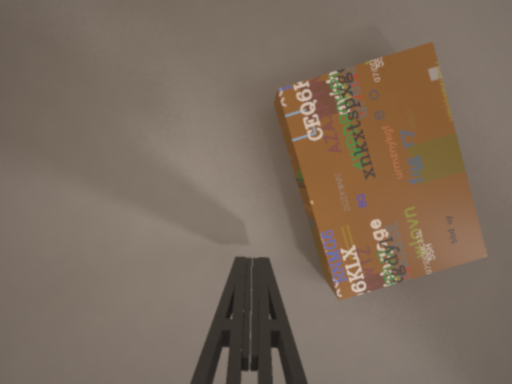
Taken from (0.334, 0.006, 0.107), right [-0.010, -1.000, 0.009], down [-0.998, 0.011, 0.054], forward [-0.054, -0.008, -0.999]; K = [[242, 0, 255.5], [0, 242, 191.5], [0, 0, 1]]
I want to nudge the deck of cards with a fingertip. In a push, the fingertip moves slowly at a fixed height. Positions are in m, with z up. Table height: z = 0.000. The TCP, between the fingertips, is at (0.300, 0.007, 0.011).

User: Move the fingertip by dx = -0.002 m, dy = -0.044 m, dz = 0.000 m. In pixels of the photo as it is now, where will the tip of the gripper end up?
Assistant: (359, 267)

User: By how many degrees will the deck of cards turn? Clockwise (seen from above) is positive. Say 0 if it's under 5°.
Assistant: -20
